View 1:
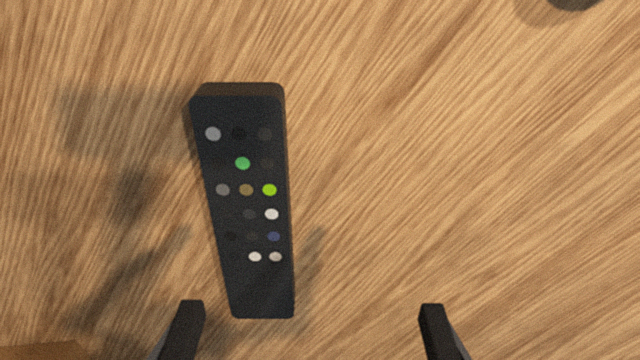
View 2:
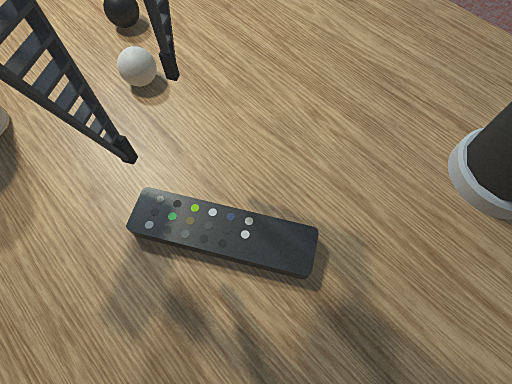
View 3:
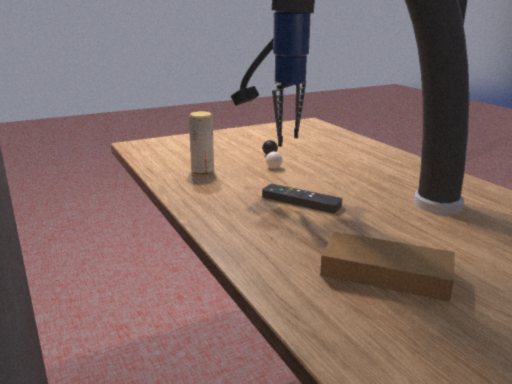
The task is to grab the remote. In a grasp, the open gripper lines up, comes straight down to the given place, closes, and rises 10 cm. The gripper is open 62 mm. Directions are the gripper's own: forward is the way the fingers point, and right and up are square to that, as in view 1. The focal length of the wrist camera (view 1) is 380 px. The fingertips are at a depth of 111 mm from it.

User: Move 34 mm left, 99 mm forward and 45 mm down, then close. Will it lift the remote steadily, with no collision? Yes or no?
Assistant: Yes

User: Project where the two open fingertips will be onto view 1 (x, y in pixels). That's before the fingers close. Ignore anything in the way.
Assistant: (200, 212) and (309, 214)

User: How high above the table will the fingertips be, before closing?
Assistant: 6 mm

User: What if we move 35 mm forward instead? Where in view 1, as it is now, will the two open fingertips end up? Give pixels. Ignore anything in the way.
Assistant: (229, 226) and (398, 229)

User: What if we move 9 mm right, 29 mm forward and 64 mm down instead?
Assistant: (261, 344) and (399, 346)
